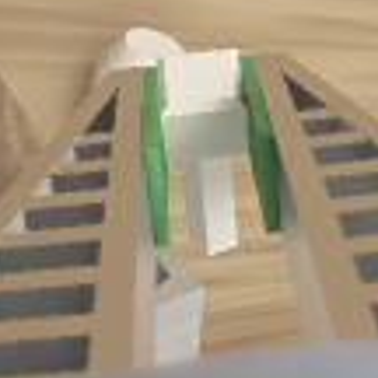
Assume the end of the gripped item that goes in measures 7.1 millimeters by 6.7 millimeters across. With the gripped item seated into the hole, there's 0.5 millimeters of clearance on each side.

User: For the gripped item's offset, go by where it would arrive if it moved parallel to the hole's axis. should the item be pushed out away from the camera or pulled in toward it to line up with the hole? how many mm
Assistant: pulled in toward the camera, 3.8 mm
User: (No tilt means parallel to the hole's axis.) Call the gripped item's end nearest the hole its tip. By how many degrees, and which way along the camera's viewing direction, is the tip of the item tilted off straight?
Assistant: 4° away from the camera
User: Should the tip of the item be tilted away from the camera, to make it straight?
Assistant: No
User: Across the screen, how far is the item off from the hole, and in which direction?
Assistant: 10.4 mm to the right
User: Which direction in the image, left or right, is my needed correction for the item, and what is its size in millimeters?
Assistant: Left, 10.4 mm
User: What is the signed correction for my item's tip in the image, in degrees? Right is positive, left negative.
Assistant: -7°
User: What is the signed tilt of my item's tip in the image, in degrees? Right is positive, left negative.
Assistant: 7°
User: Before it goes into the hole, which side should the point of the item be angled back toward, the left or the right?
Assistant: It should be angled back toward the left.
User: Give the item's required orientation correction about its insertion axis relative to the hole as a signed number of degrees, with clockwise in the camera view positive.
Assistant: -27°
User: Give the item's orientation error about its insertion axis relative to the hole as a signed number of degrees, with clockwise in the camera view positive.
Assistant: 27°
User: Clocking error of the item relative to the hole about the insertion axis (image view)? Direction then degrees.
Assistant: CW 27 deg
